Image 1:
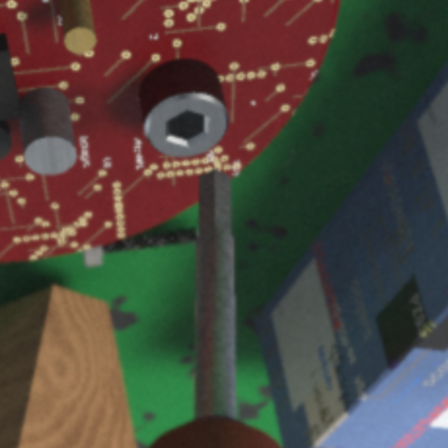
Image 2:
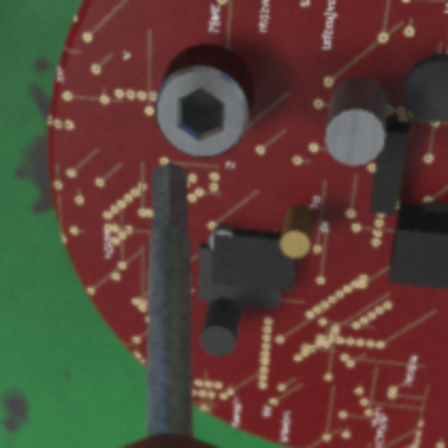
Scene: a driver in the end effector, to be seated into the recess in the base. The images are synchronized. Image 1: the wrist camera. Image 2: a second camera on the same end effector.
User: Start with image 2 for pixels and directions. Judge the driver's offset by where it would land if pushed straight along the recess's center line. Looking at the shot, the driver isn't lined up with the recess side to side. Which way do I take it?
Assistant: Right
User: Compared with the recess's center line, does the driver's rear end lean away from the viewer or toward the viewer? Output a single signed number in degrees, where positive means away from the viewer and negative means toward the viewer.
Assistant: 7
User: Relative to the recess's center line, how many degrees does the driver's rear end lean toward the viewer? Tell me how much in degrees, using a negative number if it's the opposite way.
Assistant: -7
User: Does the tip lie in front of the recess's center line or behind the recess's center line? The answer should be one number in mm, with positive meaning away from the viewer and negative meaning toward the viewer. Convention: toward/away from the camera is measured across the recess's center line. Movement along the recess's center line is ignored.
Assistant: 2
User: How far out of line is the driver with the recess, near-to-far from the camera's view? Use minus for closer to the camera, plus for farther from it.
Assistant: +2 mm
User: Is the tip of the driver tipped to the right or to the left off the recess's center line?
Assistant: Left
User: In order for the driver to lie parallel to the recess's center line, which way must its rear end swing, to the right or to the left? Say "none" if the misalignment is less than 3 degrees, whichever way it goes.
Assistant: Left
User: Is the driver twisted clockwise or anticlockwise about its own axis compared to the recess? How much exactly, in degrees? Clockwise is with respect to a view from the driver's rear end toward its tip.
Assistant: 0 degrees
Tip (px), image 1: [214, 181]
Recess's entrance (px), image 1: [187, 128]
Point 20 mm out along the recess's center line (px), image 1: [214, 261]
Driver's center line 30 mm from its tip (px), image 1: [214, 378]
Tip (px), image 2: [170, 176]
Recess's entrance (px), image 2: [200, 115]
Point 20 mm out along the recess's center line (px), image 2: [170, 211]
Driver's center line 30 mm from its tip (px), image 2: [170, 393]
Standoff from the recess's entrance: 10 mm
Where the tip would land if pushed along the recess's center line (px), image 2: [185, 129]
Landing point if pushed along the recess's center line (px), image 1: [200, 115]
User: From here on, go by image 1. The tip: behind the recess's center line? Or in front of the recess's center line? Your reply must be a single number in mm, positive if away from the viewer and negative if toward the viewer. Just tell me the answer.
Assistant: -2
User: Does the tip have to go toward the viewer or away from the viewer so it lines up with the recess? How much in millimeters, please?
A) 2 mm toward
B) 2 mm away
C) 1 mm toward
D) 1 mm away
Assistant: B
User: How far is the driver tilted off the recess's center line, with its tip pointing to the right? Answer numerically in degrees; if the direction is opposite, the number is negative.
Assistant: 8
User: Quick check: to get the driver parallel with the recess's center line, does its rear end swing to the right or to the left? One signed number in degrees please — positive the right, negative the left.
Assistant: 8
